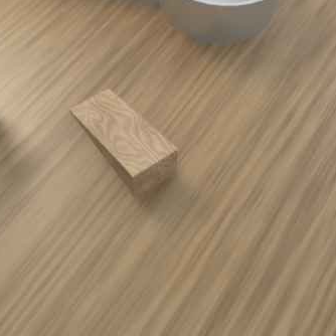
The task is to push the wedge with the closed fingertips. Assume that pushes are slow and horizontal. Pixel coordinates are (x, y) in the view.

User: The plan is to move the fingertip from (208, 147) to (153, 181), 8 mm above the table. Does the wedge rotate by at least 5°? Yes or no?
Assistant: Yes
